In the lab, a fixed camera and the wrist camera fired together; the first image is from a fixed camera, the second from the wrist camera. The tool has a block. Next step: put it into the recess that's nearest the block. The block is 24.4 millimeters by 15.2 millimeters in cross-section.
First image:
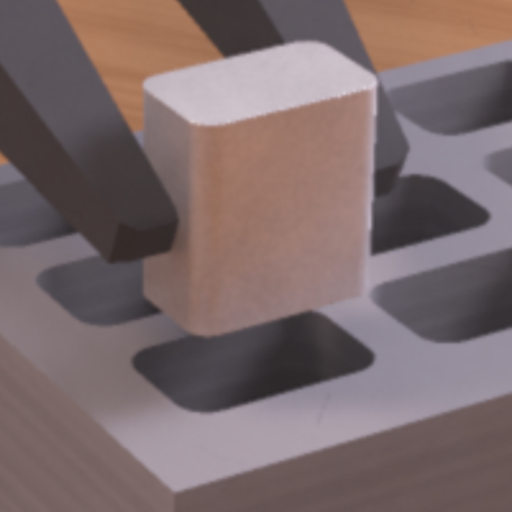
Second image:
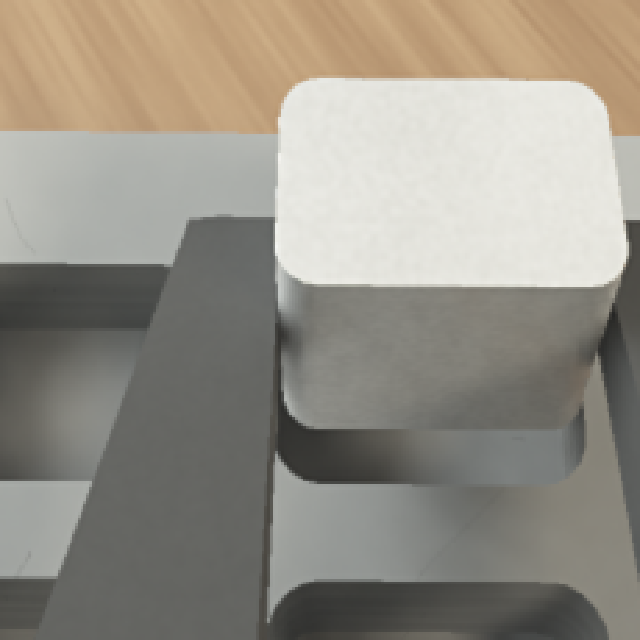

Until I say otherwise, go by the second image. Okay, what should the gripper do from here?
It's lined up and straight, so slide it straight in.
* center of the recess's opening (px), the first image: (253, 359)
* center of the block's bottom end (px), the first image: (255, 289)
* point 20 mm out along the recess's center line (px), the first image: (255, 209)
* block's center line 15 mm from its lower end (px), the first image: (257, 174)
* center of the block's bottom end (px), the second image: (429, 329)
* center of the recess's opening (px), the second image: (426, 370)
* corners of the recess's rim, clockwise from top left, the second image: (278, 265), (567, 268), (592, 486), (269, 483)
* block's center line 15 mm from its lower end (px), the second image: (439, 249)
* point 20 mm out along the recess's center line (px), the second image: (439, 271)
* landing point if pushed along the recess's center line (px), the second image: (424, 372)
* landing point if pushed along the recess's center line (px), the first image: (253, 358)
